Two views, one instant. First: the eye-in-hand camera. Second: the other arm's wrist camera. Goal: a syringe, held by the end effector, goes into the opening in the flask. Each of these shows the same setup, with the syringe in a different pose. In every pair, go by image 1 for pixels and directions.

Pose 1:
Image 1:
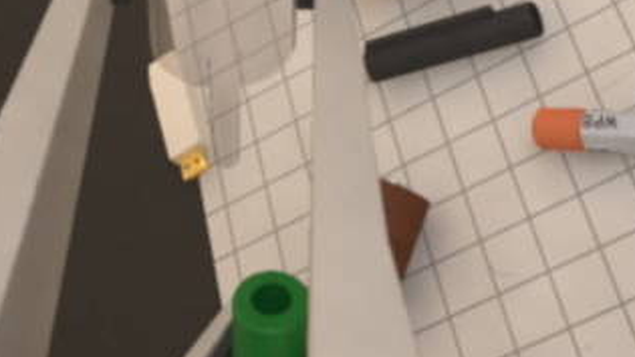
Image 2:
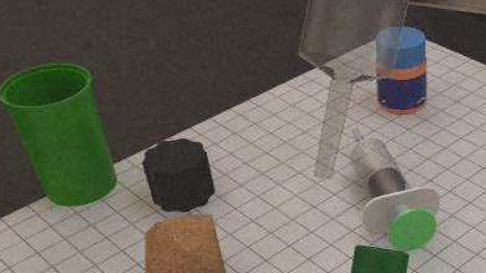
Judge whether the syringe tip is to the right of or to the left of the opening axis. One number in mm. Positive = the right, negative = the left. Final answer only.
-6.1
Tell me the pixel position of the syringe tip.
(226, 158)
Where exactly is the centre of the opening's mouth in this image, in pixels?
(271, 299)

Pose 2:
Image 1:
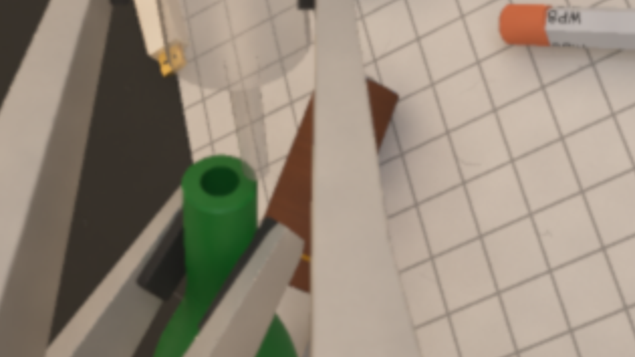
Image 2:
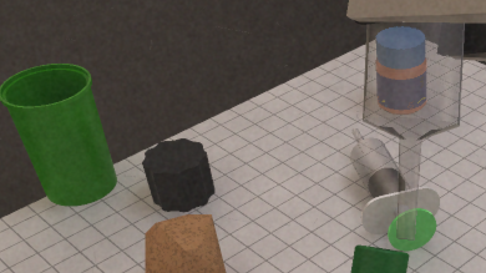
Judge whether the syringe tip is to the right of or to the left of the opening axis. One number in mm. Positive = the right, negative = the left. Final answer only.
5.1
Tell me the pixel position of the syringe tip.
(256, 171)
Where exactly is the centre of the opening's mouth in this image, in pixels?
(219, 181)

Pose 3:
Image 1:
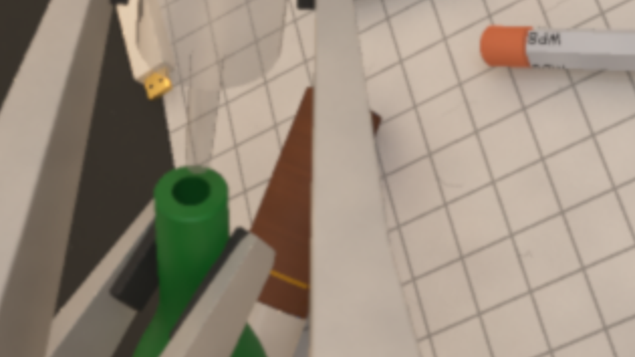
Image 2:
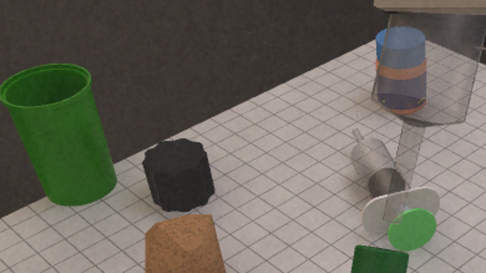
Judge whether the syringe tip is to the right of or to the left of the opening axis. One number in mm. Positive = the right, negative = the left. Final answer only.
1.1
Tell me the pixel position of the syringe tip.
(197, 163)
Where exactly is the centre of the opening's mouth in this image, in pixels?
(191, 190)

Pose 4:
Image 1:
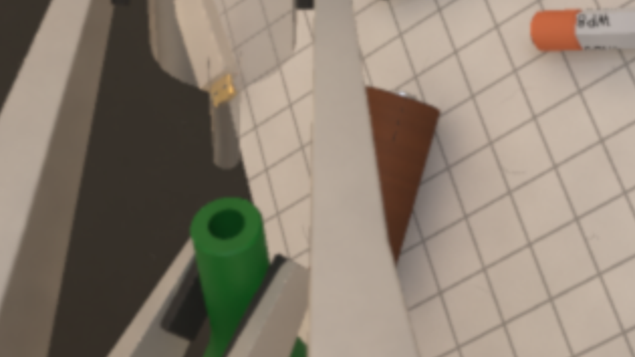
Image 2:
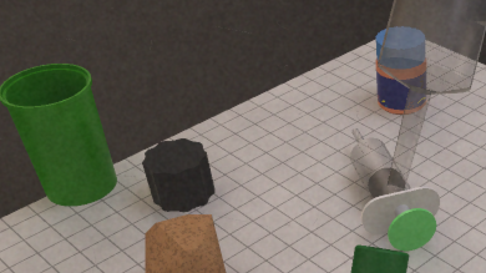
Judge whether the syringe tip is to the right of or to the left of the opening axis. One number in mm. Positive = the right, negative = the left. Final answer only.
1.8
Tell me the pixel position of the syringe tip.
(226, 158)
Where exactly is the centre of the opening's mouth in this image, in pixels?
(226, 224)

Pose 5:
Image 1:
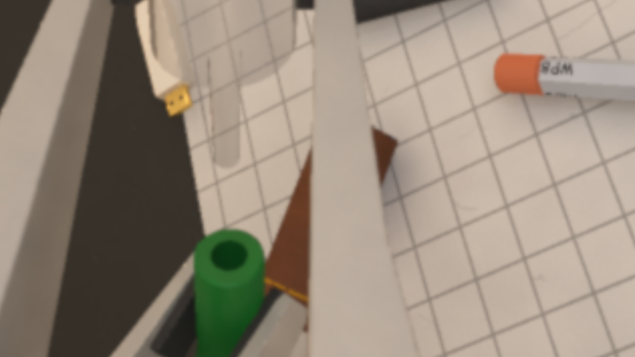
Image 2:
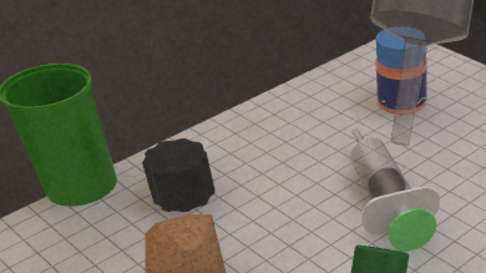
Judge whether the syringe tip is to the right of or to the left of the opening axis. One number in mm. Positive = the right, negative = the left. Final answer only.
0.0
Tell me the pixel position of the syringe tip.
(226, 158)
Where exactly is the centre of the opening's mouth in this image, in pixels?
(229, 255)
